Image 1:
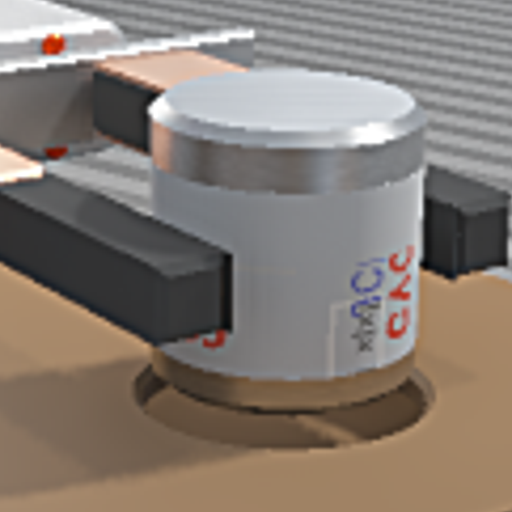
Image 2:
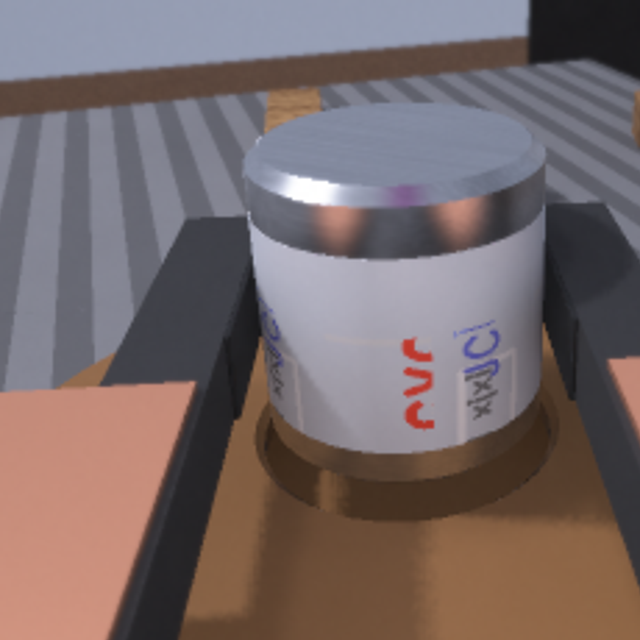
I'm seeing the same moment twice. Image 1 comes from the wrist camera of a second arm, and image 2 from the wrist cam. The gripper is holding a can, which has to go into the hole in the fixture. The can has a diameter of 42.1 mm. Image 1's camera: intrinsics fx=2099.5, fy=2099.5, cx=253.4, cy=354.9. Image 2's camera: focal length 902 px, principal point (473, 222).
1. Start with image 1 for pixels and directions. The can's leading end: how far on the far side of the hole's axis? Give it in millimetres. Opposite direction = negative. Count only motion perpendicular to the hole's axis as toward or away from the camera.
+0.7
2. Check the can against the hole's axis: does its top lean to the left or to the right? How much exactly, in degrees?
0°
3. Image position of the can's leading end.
(281, 370)
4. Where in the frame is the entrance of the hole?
(283, 389)
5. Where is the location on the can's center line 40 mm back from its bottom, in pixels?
(287, 126)
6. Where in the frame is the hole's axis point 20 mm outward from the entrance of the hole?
(286, 270)
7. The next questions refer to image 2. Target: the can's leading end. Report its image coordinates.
(407, 405)
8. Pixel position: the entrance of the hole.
(408, 418)
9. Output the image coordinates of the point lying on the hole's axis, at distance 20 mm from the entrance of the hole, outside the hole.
(404, 308)
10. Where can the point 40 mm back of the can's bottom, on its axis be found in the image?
(396, 167)
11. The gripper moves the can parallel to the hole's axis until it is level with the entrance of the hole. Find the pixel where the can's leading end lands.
(408, 421)
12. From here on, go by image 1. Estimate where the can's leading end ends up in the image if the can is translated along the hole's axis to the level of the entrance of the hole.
(281, 387)
